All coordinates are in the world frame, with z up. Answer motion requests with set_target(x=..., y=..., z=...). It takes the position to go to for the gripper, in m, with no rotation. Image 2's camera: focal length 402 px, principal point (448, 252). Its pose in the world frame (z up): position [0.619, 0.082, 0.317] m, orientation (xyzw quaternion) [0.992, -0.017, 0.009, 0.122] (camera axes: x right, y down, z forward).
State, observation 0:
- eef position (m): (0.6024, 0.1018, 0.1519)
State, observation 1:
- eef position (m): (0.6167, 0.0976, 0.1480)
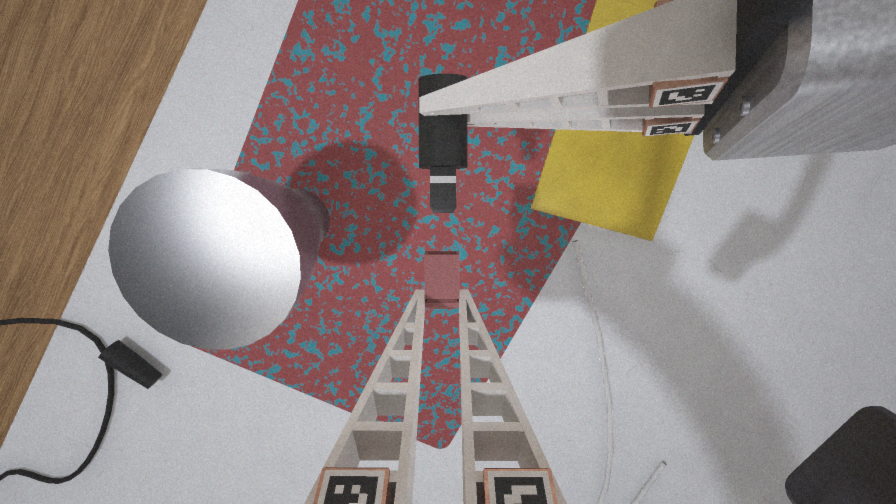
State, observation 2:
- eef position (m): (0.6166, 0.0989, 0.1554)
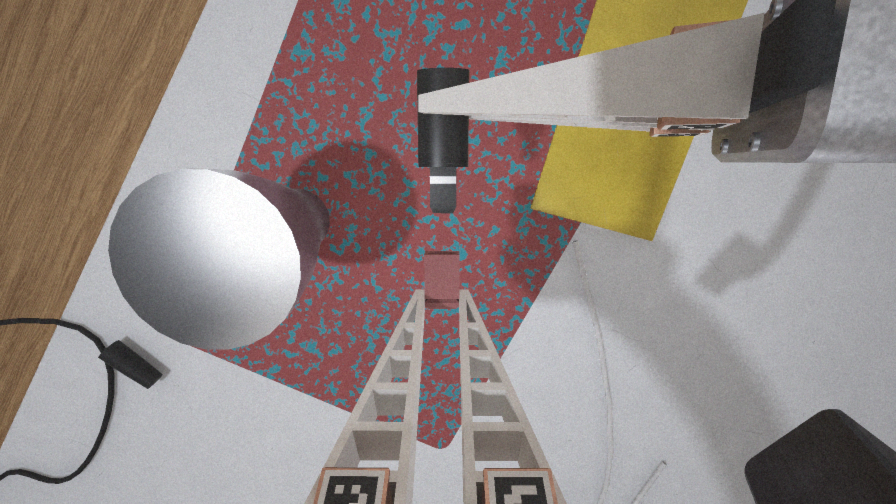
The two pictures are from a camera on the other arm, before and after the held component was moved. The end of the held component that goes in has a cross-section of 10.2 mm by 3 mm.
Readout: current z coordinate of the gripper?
0.1554
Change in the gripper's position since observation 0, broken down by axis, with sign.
(0.0142, -0.0029, 0.0035)
